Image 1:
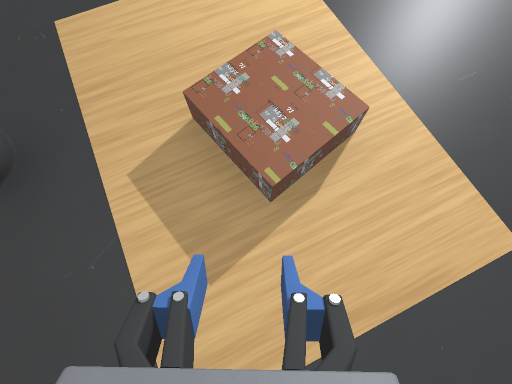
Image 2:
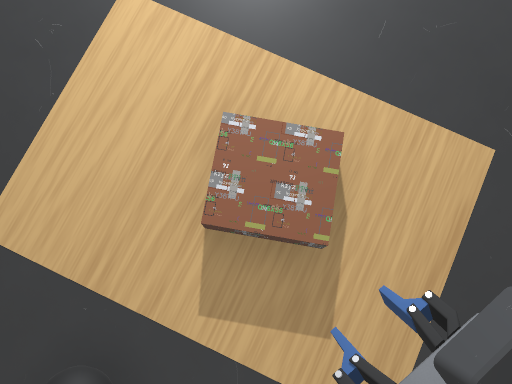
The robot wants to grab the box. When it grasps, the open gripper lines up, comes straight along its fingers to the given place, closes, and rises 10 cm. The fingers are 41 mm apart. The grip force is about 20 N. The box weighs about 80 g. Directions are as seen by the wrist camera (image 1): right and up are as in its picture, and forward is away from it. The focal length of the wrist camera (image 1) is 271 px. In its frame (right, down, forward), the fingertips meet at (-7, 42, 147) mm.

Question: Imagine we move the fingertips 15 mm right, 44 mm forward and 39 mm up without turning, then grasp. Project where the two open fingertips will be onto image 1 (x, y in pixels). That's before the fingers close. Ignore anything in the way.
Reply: (239, 196) and (297, 196)

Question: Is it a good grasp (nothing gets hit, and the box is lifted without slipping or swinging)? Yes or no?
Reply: No

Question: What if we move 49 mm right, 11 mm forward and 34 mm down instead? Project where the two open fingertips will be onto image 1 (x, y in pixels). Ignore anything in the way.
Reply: (292, 322) and (363, 323)

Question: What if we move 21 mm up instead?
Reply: (205, 232) and (281, 232)

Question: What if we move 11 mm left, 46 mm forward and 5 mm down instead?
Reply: (202, 259) and (260, 259)

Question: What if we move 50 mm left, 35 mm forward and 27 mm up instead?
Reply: (141, 215) and (201, 215)

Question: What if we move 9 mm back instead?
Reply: (202, 275) and (283, 276)

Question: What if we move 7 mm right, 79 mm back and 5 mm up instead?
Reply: (175, 342) and (339, 345)

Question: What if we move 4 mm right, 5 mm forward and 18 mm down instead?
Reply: (213, 299) and (287, 300)

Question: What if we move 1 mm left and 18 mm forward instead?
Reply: (210, 261) and (277, 262)
